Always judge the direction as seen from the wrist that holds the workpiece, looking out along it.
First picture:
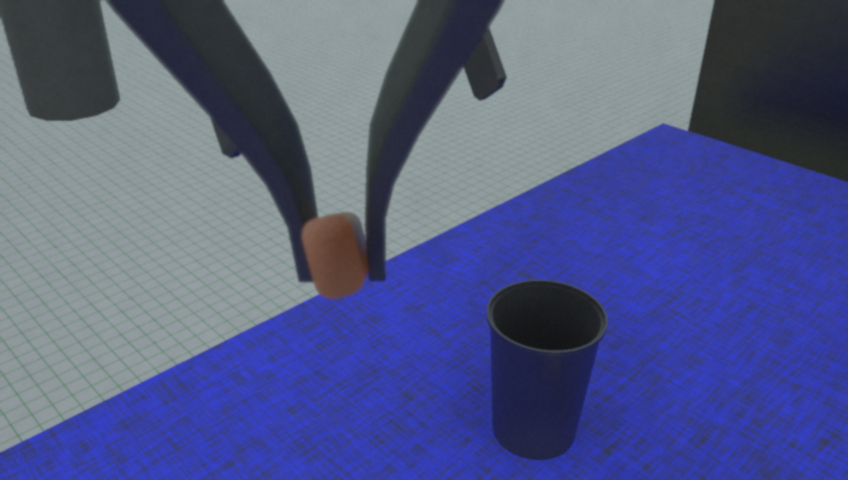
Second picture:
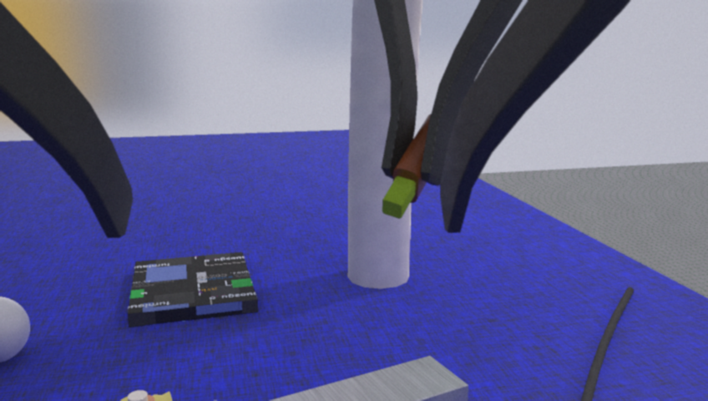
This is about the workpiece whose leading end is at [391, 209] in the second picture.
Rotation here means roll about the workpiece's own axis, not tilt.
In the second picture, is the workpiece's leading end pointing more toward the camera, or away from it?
Toward

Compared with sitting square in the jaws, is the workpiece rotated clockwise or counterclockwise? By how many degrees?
14° counterclockwise

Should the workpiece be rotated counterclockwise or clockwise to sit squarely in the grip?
Clockwise
